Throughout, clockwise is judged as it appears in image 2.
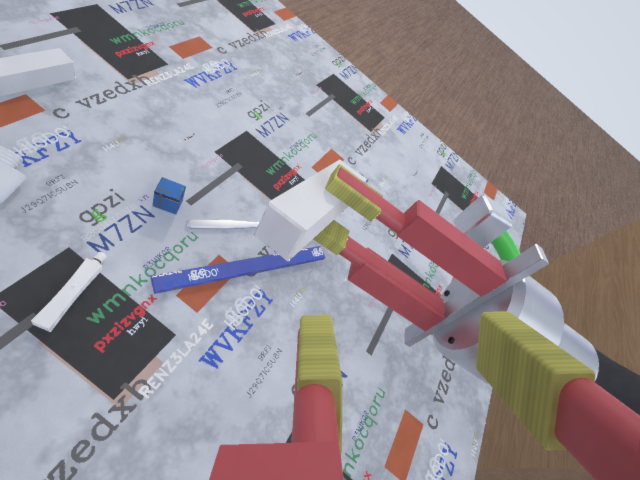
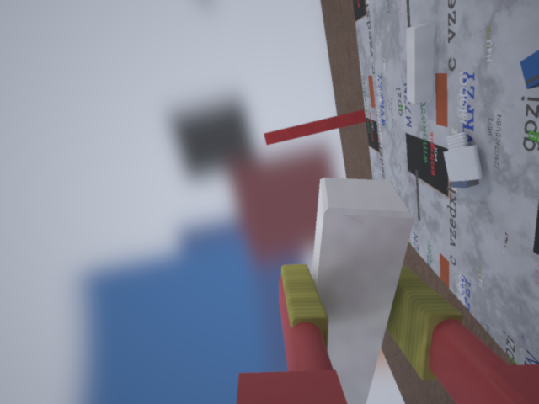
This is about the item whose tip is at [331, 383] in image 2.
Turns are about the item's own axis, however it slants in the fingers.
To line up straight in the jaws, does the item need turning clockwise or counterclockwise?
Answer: Counterclockwise
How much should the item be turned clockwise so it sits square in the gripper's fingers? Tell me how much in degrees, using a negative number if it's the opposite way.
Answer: -8
